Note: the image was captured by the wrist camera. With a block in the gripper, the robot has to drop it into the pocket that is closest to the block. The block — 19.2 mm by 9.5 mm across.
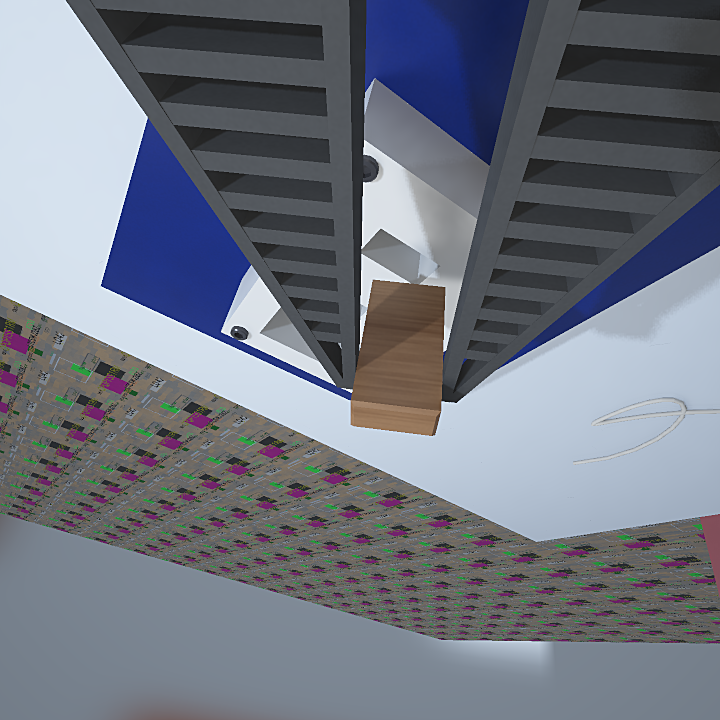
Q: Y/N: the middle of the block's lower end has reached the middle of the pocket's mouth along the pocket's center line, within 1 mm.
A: no
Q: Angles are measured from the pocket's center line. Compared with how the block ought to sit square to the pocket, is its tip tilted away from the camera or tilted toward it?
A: Away from the camera
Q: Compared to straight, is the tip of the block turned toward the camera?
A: No
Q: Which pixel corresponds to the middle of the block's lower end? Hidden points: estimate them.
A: (407, 294)
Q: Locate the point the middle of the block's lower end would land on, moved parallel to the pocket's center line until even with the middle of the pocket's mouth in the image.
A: (411, 266)
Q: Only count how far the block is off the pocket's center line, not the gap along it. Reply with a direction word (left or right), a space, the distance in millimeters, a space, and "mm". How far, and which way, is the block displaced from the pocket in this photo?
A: right 3.5 mm
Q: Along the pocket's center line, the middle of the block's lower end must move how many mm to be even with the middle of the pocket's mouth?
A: 11.0 mm
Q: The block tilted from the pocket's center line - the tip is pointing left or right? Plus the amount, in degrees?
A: 1° left
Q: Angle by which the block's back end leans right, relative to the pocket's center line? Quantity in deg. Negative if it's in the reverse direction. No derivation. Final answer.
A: +1
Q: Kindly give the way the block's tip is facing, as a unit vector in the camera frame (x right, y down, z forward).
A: [0.13, -0.75, 0.65]
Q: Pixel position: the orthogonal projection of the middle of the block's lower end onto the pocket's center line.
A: (395, 287)
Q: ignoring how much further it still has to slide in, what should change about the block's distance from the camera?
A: make it closer
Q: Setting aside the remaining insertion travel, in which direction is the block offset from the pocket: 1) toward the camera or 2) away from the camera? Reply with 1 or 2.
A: 2
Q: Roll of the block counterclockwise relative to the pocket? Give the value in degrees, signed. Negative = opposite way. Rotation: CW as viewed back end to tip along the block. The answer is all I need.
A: +32
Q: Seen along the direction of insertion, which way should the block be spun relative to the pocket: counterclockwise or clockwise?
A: It should be spun clockwise.
